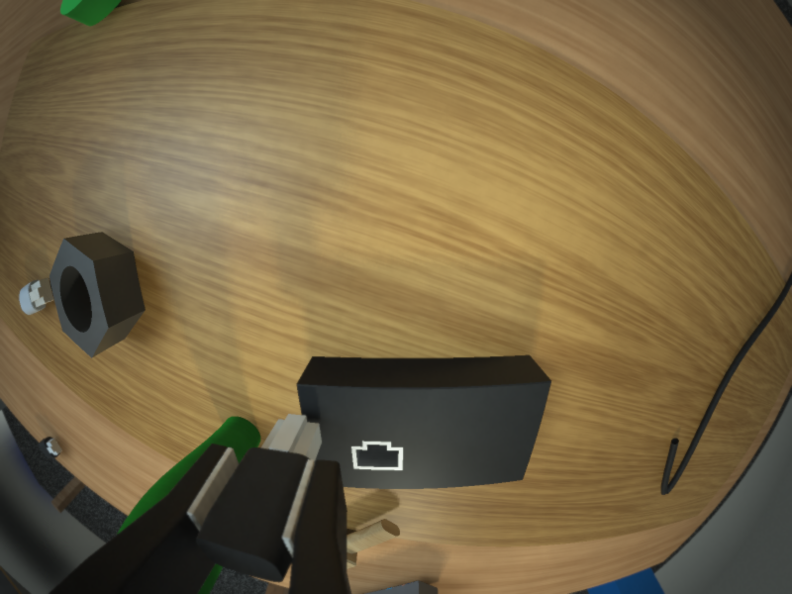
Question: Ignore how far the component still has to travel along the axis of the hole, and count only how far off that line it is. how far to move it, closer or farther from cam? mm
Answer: farther, 6.2 mm

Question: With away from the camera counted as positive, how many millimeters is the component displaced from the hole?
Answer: -6.2 mm

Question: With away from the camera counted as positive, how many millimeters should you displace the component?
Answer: 6.2 mm

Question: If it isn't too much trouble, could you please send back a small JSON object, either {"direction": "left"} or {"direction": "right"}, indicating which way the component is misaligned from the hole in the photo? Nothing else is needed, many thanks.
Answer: {"direction": "left"}

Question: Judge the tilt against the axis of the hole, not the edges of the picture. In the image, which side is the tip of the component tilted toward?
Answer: Right

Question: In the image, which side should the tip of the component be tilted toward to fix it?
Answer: Left
